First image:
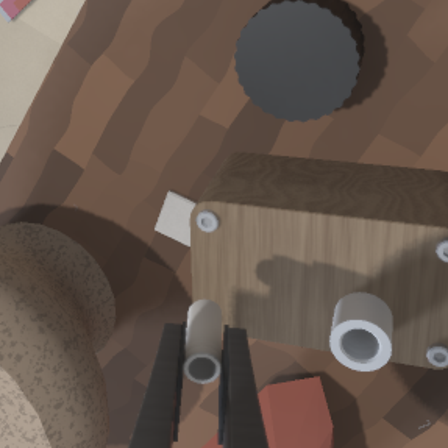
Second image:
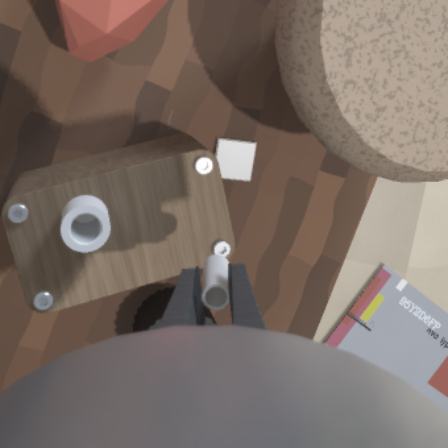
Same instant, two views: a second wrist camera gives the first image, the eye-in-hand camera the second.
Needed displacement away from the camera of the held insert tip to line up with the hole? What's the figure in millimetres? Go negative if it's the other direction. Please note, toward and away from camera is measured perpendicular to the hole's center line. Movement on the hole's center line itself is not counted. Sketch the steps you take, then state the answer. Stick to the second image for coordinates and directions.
The second image: tip at (216, 266), hole at (85, 229)
The first image: tip at (205, 313), hole at (360, 345)
Let g be the gap along the axis, d the offset away from the second image's camera, and s the offset to the right in the second image
s ≈ 32.9 mm
In the second image it looks 14.4 mm out along the axis: 0.32 g + 0.91 d - 0.27 s = 14.4
In the first image it looks -0.4 mm out along the axis: 0.62 g - 0.78 d + 0.11 s = -0.4
Solving: g = 17.8 mm, d = 19.3 mm
So: -19.3
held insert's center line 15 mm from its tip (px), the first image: (202, 358)
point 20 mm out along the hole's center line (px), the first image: (354, 404)
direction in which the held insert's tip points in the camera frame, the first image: [0.02, -0.30, 0.95]
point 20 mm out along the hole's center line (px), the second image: (87, 252)
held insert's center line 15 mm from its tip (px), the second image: (216, 291)
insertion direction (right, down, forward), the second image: [-0.22, -0.16, 0.96]
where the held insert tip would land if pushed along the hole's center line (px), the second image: (203, 245)
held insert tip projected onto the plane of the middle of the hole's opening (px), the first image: (224, 271)

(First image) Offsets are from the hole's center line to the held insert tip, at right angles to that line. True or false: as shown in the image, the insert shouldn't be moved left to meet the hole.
True

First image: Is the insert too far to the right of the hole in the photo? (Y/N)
N
